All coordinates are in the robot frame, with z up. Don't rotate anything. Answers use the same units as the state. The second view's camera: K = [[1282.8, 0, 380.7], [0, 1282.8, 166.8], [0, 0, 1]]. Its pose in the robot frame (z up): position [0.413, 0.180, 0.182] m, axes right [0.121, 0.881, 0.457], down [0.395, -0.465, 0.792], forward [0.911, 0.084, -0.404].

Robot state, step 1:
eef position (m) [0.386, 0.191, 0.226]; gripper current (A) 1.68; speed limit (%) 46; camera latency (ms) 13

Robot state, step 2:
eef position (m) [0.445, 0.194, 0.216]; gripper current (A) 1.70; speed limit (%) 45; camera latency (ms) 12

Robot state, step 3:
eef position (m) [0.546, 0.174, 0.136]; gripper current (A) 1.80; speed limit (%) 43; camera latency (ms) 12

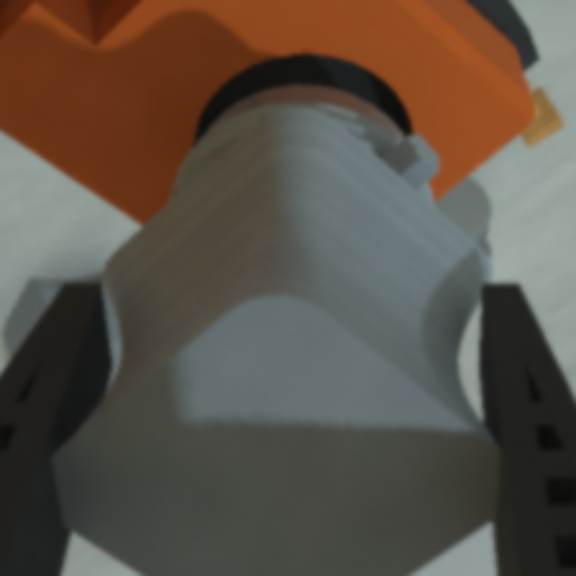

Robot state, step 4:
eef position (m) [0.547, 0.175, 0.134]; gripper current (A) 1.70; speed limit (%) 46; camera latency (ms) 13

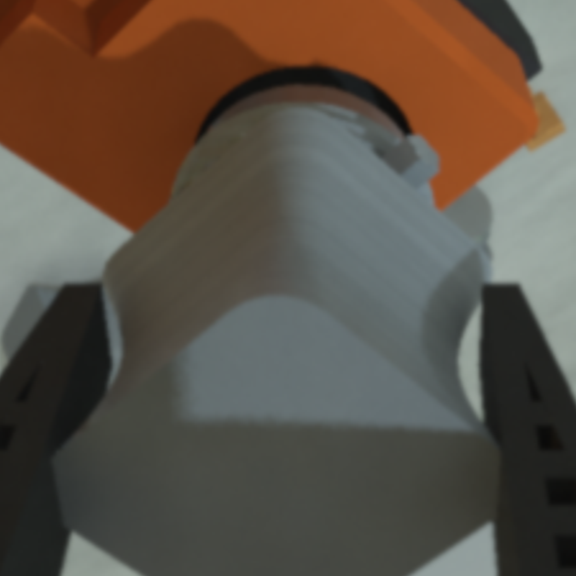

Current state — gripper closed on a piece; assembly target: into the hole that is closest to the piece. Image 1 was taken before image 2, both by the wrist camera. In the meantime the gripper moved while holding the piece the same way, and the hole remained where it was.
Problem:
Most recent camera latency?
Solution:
13 ms
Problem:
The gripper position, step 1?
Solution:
[0.386, 0.191, 0.226]
